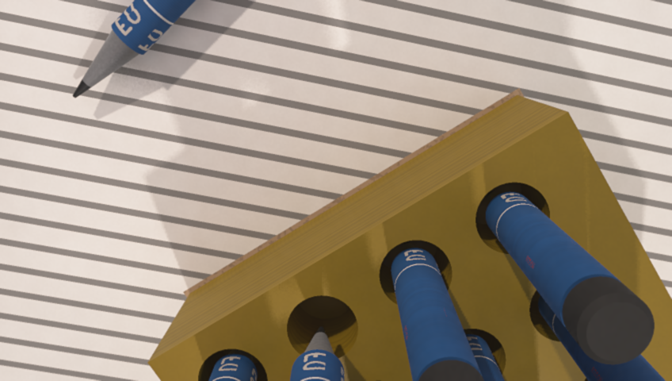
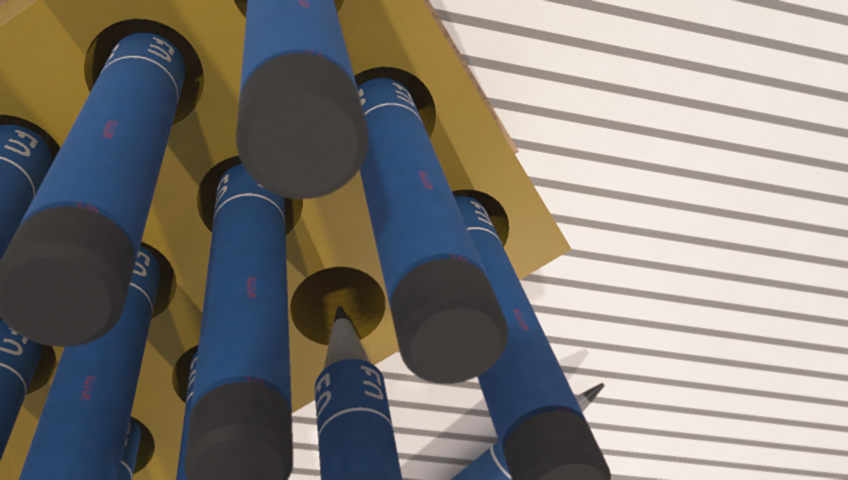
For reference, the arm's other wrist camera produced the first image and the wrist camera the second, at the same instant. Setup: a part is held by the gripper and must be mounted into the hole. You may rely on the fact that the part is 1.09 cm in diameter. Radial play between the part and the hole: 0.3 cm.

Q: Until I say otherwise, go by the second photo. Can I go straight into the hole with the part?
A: Yes. It's lined up and straight, so guide it straight in.
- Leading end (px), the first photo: (321, 328)
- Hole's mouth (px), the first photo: (322, 329)
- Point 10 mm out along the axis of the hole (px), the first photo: (321, 348)
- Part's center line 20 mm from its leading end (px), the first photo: (318, 369)
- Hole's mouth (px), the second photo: (338, 307)
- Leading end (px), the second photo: (339, 308)
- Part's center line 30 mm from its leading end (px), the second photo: (354, 423)
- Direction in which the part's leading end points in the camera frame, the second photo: [-0.16, -0.48, 0.86]
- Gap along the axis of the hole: 0.2 mm
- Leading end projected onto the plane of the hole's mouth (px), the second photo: (339, 308)
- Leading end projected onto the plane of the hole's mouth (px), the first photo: (321, 328)
